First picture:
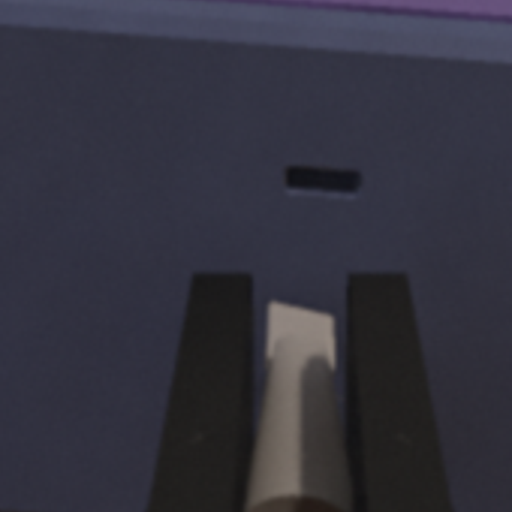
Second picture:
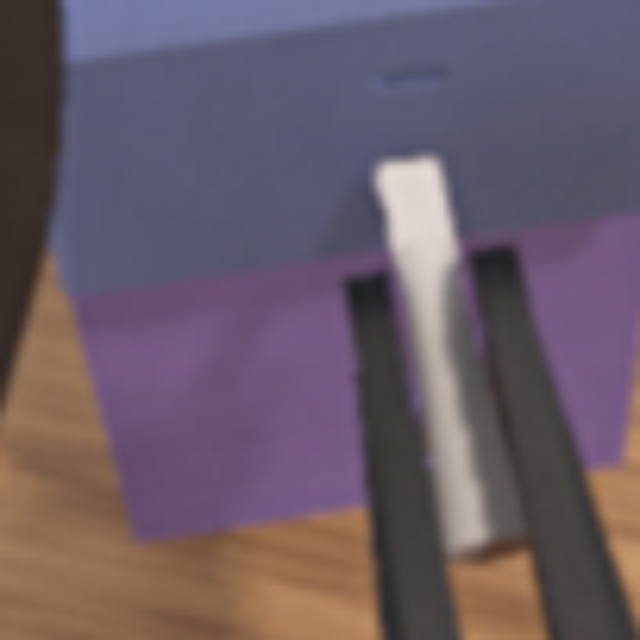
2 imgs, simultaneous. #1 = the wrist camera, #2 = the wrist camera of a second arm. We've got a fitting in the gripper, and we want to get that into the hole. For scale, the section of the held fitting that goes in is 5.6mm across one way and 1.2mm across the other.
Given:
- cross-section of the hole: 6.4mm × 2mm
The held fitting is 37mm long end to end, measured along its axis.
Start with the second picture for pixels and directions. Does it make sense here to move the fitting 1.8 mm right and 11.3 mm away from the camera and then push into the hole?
Not yet. That move goes the wrong way. Tilt the fitting's rear end 2 deg left and 3 deg towards the camera, pivoting on its tip. Roll it 11 deg counterclockwise, as seen from its rear end. Move the fitting 1.8 mm right and 11.3 mm towards the camera. Then push it straight in.
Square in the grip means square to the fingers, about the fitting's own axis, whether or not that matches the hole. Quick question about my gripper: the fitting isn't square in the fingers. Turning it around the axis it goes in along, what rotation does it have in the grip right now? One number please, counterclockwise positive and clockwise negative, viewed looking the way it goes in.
-15°
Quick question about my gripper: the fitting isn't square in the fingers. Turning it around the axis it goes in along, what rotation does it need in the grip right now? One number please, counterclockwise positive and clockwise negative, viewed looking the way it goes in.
15°
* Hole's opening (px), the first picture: [322, 181]
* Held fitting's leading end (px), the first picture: [300, 315]
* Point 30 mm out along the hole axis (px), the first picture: [311, 299]
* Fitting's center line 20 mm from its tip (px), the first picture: [300, 421]
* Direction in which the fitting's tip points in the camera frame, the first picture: [0.00, -0.36, 0.93]
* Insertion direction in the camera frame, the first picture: [0.04, -0.30, 0.95]
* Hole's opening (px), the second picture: [412, 79]
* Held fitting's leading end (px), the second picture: [406, 165]
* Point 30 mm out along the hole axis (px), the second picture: [465, 384]
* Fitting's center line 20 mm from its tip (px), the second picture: [449, 364]
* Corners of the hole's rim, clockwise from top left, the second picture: [377, 79], [446, 69], [446, 80], [377, 89]
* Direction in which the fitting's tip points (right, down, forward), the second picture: [-0.21, -0.82, 0.53]
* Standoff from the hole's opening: 2.5 mm
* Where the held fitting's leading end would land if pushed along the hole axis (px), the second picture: [402, 141]
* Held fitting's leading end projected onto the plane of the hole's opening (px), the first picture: [301, 305]
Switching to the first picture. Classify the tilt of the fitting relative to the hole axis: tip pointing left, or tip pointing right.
Left
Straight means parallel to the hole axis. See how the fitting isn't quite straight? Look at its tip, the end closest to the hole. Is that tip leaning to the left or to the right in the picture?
Left
